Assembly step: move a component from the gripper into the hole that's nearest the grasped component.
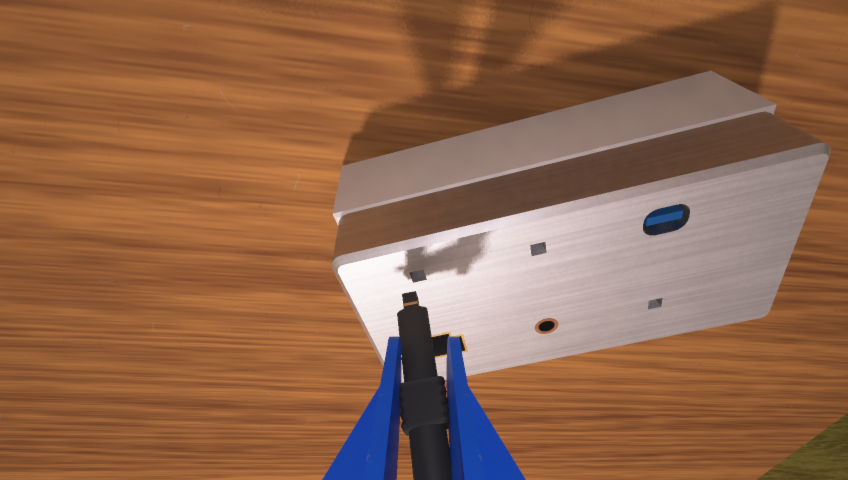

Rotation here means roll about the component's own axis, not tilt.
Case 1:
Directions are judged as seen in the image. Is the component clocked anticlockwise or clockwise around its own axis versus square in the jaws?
Anticlockwise

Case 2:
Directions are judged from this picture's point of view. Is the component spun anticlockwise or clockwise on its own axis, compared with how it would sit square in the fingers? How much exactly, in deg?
Anticlockwise, 9°
